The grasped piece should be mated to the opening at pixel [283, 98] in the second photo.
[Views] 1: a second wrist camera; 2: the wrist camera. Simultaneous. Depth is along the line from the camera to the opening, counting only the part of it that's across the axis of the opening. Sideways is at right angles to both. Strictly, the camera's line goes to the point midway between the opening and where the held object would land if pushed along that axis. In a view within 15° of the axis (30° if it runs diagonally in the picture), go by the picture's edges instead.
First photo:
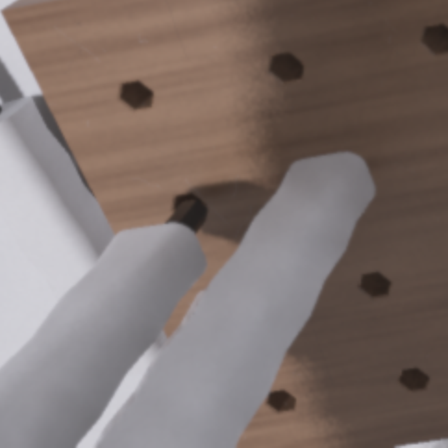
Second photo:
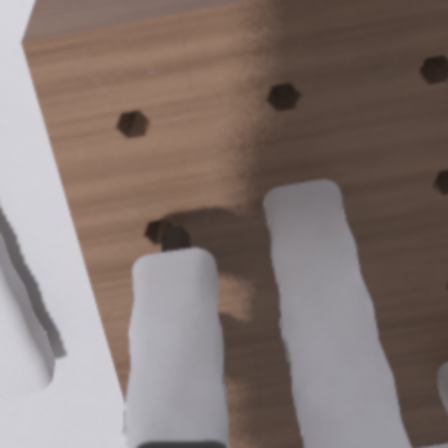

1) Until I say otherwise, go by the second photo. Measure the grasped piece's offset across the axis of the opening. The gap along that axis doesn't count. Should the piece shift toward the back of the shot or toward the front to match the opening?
Toward the front
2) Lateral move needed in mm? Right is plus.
14.9 mm
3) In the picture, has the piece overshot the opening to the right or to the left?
It has overshot to the left.
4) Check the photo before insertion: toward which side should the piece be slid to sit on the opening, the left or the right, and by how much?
The right, 14.9 mm
